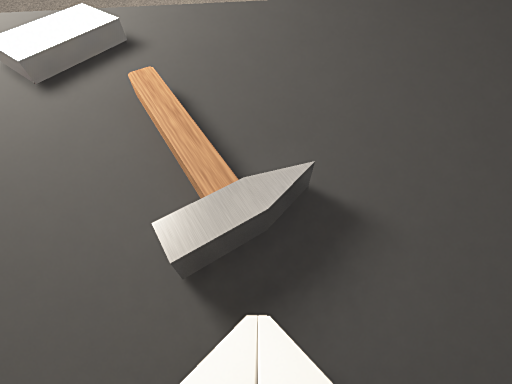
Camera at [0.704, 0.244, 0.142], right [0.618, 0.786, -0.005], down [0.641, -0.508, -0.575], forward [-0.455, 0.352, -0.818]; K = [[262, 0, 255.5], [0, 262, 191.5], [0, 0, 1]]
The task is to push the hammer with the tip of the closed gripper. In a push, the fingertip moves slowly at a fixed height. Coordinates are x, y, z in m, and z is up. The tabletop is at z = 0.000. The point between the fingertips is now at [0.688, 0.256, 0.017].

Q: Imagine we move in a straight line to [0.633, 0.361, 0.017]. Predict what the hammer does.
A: It slides along with almost no turn.

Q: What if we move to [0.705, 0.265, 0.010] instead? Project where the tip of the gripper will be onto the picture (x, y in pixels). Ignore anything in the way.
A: [296, 341]

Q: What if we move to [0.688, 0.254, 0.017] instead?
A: [253, 323]
